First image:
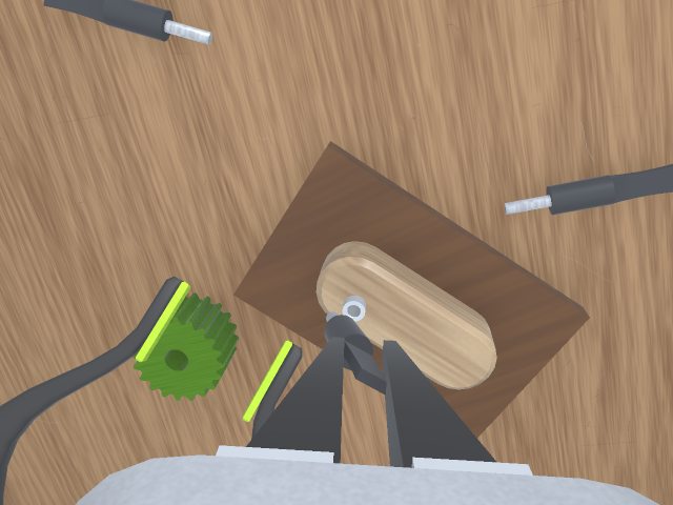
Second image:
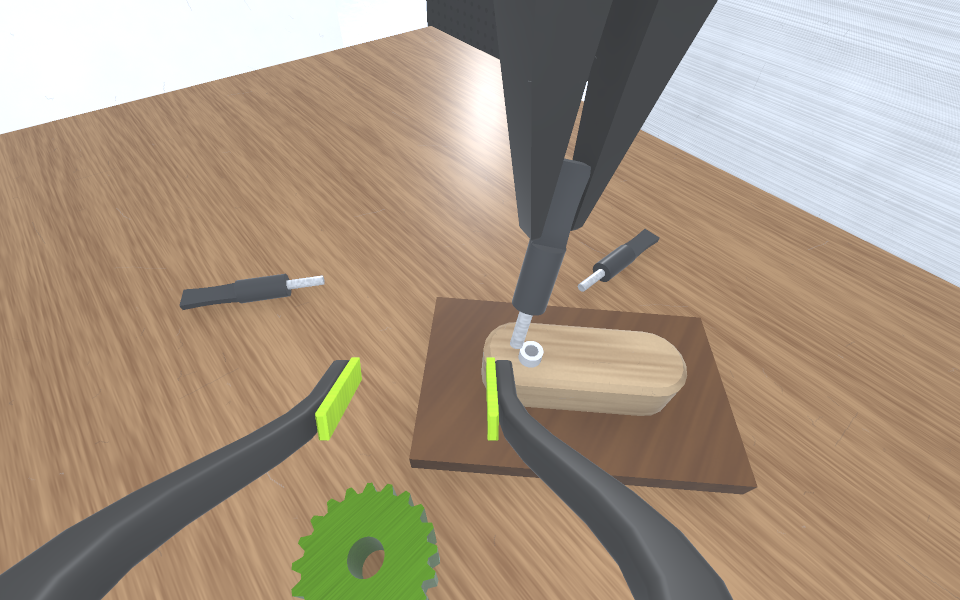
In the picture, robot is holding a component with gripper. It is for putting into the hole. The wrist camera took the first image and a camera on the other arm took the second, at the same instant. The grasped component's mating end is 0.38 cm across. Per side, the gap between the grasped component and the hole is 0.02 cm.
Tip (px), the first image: x=332, y=317
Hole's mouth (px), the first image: x=353, y=311
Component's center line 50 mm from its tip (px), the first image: x=371, y=377
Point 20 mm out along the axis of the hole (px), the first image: x=348, y=342
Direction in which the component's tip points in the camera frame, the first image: [-0.18, -0.16, 0.97]
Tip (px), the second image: x=516, y=345
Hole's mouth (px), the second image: x=531, y=350
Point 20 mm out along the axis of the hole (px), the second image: x=542, y=310
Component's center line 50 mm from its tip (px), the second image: x=570, y=174
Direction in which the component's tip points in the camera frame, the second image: [-0.20, 0.82, 0.53]
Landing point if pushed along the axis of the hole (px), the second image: x=513, y=356
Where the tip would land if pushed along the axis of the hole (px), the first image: x=334, y=308

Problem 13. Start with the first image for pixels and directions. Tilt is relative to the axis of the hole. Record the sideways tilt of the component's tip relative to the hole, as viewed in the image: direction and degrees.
Left, 14°

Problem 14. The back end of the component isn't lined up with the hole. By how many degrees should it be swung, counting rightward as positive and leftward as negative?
-14°

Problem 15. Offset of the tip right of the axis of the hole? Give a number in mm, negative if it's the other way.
-6.1

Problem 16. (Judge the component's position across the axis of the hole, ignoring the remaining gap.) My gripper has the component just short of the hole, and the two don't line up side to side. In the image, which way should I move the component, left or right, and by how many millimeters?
Right, 6.1 mm

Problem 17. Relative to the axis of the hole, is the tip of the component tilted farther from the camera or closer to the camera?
Farther

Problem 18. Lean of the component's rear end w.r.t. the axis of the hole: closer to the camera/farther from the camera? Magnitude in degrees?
Closer, 15 degrees

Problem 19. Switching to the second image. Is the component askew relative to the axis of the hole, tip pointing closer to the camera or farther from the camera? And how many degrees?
Closer, 20 degrees
